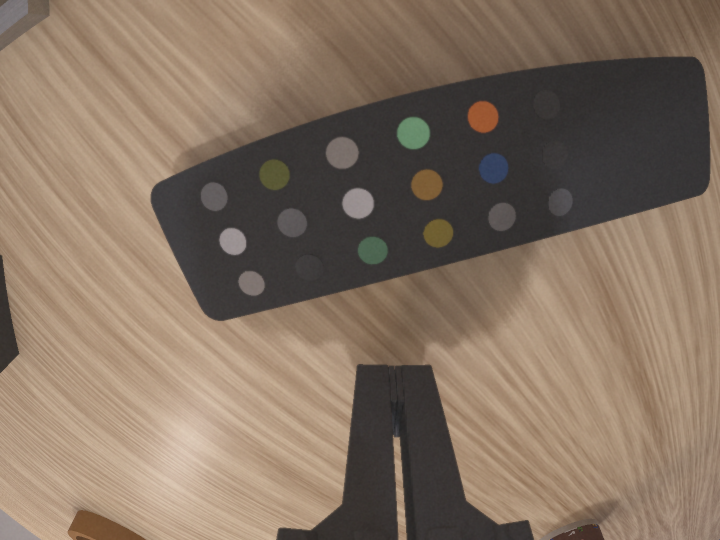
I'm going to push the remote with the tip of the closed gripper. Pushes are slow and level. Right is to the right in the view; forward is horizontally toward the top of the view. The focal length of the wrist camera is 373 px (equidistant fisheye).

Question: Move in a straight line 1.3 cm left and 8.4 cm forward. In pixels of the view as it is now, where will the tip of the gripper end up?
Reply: [346, 90]

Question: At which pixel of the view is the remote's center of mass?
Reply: [468, 165]

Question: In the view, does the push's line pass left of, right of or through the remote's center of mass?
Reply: Left of it

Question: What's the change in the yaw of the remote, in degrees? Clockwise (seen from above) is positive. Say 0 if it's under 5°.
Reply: 36

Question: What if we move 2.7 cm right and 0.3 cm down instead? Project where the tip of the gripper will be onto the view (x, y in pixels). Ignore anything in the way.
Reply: [473, 375]

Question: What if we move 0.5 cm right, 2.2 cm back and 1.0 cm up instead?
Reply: [405, 450]

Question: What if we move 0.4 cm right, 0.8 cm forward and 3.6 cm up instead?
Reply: [421, 461]

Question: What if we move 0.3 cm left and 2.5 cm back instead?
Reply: [380, 433]

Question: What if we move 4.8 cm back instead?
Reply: [385, 468]
